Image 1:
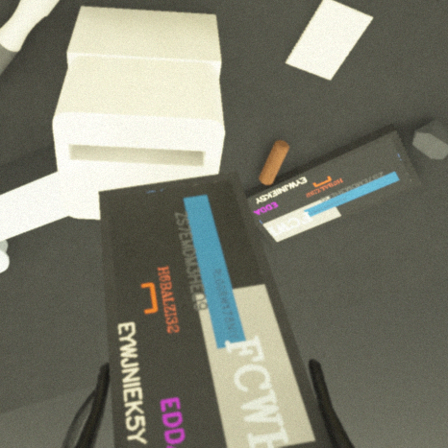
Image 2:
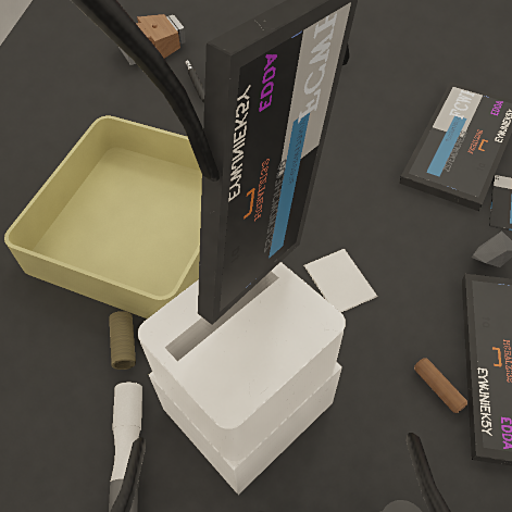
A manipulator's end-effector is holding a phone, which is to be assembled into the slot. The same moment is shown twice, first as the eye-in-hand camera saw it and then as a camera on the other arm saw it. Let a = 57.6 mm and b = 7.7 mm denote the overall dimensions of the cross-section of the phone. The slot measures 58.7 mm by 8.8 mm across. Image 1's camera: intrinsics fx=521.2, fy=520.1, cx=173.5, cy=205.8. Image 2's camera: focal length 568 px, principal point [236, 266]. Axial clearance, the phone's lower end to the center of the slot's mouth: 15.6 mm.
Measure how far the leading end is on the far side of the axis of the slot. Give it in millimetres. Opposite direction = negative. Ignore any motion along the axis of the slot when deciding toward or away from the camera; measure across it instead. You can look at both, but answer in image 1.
+3
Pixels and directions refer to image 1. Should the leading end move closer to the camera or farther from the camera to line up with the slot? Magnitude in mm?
closer, 3 mm
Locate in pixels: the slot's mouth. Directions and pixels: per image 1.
[137, 155]
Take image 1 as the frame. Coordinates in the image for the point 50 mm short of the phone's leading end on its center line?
[188, 284]
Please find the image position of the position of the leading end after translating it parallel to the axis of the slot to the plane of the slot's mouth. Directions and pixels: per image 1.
[169, 162]
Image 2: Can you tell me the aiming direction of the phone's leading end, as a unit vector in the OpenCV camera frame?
[-0.07, 0.63, 0.77]
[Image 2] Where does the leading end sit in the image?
[251, 277]
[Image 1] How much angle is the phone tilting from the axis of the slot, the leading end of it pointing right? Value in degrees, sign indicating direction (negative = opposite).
-9
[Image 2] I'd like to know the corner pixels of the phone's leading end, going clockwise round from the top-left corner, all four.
[197, 314], [285, 235], [299, 244], [212, 325]
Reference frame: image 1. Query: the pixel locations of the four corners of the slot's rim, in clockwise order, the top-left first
[67, 143], [205, 151], [203, 166], [69, 159]
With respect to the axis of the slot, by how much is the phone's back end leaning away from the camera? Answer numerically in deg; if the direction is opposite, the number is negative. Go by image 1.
0
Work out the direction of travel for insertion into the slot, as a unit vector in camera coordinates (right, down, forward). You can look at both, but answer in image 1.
[0.01, -0.70, 0.71]
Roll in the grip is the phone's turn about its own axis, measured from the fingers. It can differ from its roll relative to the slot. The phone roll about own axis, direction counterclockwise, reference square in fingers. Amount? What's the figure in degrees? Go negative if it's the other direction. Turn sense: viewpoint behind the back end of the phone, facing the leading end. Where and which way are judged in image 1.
0
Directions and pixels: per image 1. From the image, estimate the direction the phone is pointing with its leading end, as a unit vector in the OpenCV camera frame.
[-0.14, -0.71, 0.69]
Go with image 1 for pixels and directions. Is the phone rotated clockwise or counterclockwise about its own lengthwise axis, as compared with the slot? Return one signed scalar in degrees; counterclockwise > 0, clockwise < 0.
+7
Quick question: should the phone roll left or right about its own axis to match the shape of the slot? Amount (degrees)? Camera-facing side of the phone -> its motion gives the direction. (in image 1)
right, 7 degrees
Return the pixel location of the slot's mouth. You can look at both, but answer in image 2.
[223, 311]
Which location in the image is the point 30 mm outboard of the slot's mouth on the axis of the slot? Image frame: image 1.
[132, 204]
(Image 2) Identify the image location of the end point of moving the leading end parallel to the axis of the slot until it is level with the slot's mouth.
[252, 296]
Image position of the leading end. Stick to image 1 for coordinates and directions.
[168, 187]
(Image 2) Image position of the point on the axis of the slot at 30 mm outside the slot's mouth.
[218, 273]
